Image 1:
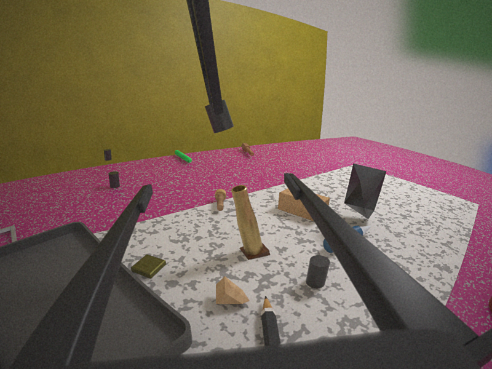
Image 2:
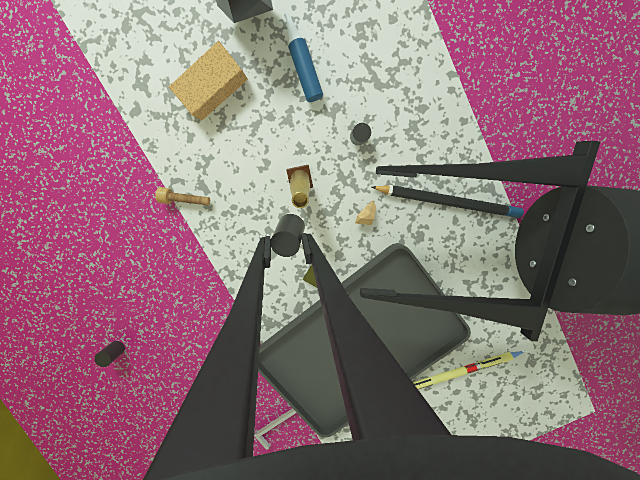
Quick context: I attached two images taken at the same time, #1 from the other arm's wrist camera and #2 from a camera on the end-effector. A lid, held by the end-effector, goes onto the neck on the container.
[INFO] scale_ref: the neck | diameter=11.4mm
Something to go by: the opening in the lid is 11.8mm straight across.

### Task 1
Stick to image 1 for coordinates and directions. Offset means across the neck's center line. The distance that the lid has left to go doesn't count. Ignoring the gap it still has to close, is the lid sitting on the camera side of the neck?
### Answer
No

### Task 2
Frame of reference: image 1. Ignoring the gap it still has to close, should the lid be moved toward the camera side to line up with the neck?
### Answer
Yes

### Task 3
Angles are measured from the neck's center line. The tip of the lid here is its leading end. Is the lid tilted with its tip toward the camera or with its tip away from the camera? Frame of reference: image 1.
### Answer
It's tilted 8° with its tip toward the camera.
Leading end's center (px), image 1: x=223, y=129
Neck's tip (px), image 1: x=238, y=188
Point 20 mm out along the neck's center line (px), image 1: x=232, y=163
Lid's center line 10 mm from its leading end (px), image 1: x=219, y=115
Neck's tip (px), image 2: x=300, y=200
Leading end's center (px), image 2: x=291, y=225
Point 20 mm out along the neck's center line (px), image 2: x=300, y=210
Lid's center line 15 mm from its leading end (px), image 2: x=286, y=239
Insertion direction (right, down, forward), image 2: [-0.06, -0.43, 0.90]
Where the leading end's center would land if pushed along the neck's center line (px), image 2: x=293, y=200
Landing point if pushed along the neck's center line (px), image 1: x=237, y=186

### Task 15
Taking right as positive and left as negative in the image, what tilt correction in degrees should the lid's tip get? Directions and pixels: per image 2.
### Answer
-8°
